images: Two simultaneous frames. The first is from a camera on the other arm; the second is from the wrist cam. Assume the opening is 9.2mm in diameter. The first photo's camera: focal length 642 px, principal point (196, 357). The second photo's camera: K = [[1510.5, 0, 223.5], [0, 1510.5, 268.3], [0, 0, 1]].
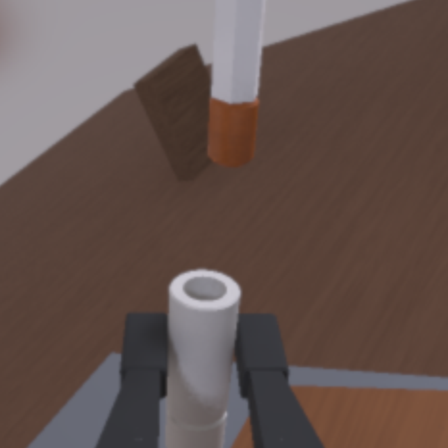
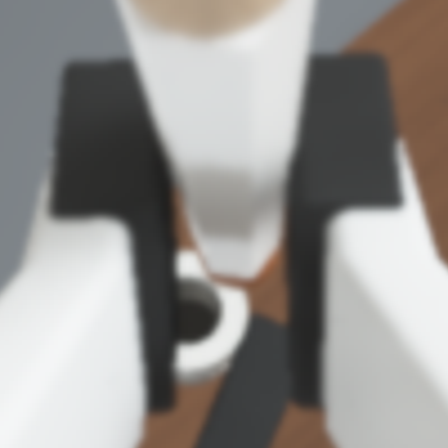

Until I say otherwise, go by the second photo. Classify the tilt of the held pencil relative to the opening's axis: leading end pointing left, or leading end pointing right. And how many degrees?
right, 2 degrees

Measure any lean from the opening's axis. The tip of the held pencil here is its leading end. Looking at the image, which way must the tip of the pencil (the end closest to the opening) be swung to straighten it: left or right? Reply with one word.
left

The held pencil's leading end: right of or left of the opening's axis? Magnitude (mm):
right, 6 mm

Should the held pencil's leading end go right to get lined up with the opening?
no

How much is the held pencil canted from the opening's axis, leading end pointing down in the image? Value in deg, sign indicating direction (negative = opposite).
-1

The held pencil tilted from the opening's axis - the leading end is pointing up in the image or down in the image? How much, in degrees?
up, 1 degree

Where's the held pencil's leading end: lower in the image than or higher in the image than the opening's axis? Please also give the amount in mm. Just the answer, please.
higher, 4 mm

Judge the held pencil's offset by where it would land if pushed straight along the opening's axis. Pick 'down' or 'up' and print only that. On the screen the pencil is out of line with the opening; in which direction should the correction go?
down
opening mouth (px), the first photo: (204, 288)
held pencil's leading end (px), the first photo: (230, 159)
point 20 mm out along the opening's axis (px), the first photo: (211, 198)
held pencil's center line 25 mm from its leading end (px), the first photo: (240, 13)
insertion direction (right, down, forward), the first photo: [-0.05, 0.77, 0.64]
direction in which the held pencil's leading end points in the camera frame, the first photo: [-0.03, 0.75, 0.67]
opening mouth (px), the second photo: (187, 310)
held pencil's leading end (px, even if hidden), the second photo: (236, 252)
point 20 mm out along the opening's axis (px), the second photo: (186, 293)
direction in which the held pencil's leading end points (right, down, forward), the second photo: [0.02, 0.10, 0.99]
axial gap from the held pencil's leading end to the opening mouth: 25 mm
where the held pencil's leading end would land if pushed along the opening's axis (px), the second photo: (232, 278)
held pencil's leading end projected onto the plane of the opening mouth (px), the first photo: (220, 273)
